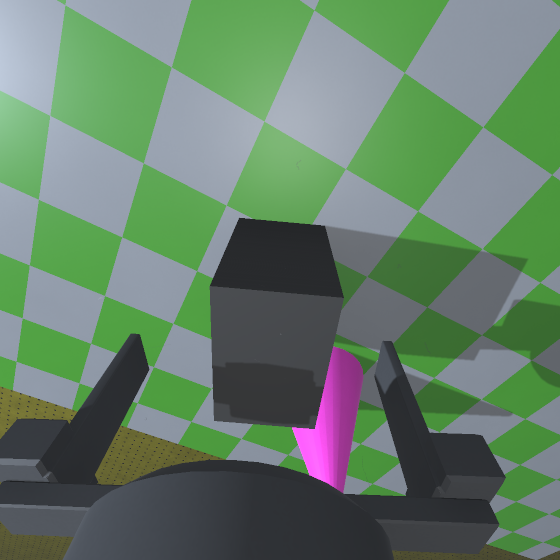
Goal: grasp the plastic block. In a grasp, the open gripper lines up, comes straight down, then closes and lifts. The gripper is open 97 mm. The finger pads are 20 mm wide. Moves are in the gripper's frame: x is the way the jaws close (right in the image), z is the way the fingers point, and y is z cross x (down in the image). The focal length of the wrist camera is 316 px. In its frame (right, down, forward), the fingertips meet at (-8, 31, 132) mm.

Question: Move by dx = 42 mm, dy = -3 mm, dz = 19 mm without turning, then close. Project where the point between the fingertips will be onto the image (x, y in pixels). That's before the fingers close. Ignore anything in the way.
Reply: (354, 324)

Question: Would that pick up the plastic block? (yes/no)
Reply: no

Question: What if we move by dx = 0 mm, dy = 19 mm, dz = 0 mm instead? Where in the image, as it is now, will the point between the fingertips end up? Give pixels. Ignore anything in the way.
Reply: (261, 385)

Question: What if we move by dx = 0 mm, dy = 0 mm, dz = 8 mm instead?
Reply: (262, 342)
